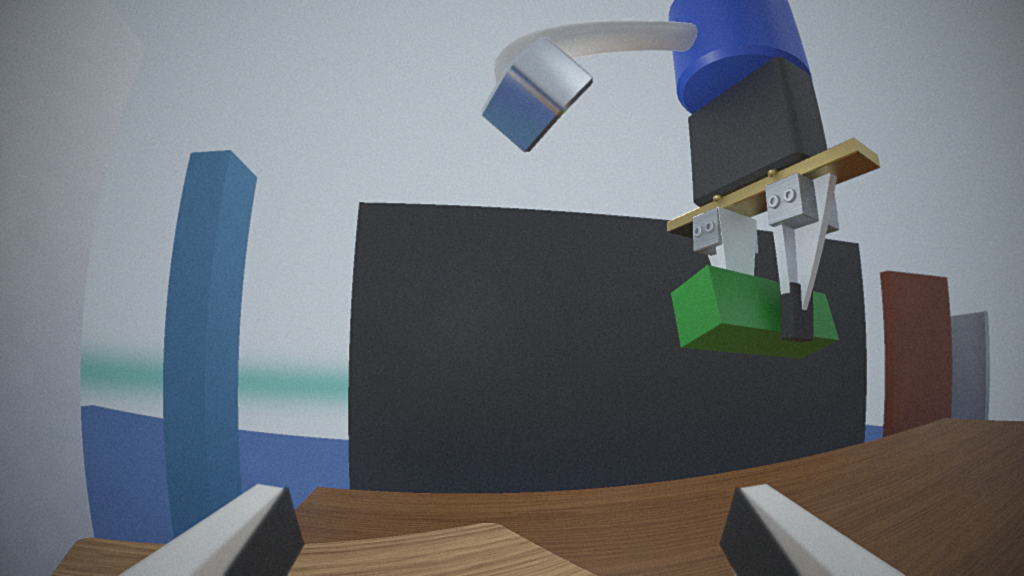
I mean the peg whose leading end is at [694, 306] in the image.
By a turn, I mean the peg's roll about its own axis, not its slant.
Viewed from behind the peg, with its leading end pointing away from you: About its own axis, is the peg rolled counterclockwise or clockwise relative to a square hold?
Clockwise
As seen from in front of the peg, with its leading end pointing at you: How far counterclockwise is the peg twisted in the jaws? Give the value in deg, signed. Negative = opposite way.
+18.4
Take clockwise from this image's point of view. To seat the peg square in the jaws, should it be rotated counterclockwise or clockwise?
Clockwise
